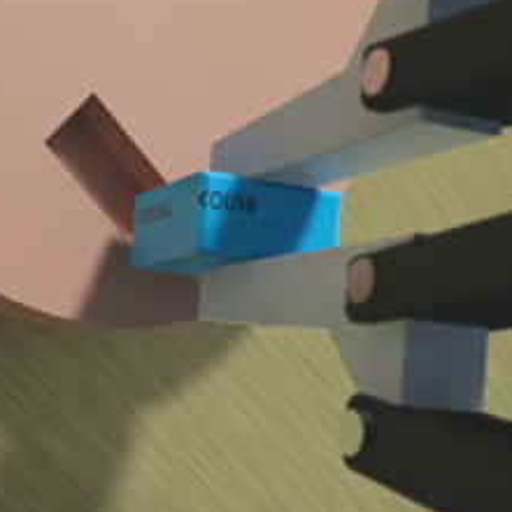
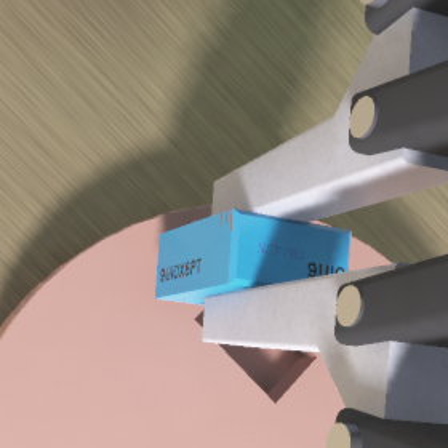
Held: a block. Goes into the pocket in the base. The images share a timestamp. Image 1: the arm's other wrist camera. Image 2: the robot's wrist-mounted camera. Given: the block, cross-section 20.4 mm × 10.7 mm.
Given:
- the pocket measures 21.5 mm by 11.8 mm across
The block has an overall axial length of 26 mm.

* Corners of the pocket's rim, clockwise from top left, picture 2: [237, 272], [317, 357], [275, 403], [194, 319]
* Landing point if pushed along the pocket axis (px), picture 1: [175, 243]
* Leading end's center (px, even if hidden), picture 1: [193, 240]
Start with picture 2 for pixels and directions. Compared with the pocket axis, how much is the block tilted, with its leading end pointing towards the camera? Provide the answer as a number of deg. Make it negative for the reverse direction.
+9
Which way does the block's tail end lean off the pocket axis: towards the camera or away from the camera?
Away
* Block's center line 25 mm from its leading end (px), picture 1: [270, 222]
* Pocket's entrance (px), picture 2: [256, 338]
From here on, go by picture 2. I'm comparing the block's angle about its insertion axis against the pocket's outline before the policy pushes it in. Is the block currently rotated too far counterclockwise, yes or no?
Yes.
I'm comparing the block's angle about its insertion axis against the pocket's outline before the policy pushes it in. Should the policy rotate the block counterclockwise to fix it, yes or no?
No.
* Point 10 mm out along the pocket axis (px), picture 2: [279, 336]
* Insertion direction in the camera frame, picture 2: [-0.25, 0.01, 0.97]
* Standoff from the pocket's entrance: 5 mm
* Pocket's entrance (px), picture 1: [114, 171]
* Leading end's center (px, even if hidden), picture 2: [208, 274]
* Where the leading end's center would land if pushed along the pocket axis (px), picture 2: [198, 278]
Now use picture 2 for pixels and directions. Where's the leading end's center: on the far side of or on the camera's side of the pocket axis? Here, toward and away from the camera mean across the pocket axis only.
Camera's side
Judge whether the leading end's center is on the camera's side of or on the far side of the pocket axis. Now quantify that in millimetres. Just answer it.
Camera's side, 8 mm
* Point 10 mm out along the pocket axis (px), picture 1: [146, 160]
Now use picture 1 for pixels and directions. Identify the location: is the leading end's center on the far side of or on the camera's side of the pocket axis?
Far side
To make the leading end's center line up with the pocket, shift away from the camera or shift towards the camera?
Towards
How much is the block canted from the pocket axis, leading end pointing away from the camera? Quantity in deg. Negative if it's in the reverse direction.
+9
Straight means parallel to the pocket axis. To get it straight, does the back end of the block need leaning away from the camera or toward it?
Away from the camera
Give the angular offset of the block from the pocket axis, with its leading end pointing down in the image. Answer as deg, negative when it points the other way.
+2
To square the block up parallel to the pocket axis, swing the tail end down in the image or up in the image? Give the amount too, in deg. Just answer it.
Down, 2°
